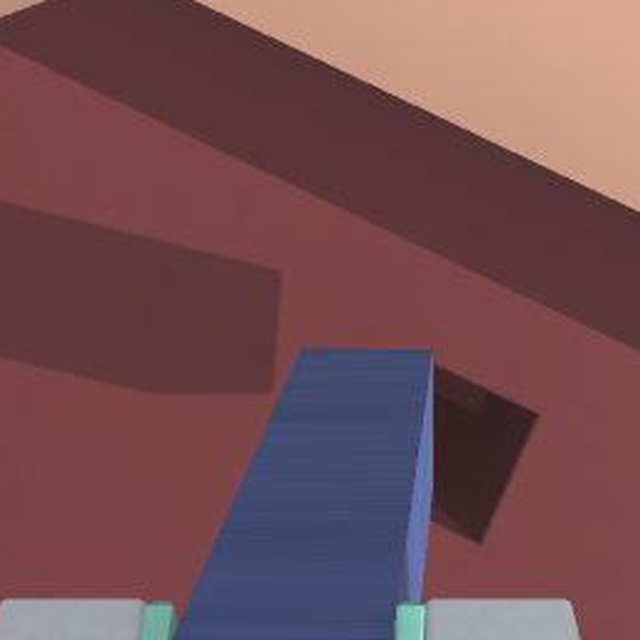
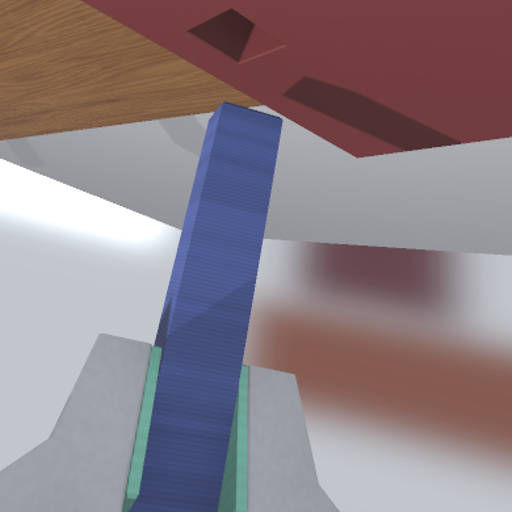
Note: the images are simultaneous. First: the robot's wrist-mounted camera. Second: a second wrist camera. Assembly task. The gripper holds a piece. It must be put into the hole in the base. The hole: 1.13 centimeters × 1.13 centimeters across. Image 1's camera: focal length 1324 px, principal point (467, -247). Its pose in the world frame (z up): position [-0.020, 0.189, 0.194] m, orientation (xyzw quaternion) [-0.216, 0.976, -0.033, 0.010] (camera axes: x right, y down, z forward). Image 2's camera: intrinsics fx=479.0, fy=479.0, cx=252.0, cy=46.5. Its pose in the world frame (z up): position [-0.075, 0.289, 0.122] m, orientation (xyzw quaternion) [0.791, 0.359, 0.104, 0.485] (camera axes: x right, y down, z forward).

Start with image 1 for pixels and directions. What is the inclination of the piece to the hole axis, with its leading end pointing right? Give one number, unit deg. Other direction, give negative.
1.1
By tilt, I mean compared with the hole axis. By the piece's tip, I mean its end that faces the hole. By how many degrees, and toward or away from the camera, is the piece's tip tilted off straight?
2.8 degrees, away from the camera.
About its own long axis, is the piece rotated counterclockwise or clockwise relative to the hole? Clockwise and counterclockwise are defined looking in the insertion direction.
counterclockwise
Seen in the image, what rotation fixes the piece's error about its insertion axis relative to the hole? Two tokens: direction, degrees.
clockwise 25.0
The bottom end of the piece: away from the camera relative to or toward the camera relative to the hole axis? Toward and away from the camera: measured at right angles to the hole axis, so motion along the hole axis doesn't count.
toward
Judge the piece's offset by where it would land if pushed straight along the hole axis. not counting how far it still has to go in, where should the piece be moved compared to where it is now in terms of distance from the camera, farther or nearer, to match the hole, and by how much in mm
farther, 6 mm
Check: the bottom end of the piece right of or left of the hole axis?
left
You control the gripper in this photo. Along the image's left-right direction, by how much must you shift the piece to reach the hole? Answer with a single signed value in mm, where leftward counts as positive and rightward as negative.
-6 mm
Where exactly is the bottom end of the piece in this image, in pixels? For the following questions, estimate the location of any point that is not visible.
(366, 416)
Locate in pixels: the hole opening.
(444, 449)
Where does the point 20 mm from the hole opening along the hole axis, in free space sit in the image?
(437, 587)
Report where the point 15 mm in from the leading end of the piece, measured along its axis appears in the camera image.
(344, 506)
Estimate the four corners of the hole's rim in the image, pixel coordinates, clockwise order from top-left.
(411, 354), (536, 415), (478, 545), (352, 484)
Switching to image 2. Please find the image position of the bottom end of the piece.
(244, 117)
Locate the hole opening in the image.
(235, 38)
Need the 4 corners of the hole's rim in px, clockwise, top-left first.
(187, 32), (231, 9), (285, 45), (238, 63)
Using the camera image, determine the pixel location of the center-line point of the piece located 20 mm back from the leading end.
(217, 247)
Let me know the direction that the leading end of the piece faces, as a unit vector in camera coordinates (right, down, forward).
[0.19, -0.87, 0.46]
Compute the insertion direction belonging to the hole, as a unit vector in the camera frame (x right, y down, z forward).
[0.18, -0.84, 0.51]
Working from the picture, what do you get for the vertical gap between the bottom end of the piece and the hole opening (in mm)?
10
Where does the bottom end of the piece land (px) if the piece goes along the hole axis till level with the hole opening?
(255, 66)
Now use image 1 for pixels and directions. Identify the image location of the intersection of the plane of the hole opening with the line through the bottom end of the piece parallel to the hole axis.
(376, 365)
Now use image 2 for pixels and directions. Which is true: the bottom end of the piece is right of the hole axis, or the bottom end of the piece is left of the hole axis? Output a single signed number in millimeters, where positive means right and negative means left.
4
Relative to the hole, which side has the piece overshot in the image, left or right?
Right
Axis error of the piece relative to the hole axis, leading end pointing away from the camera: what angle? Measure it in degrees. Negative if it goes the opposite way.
-3.0
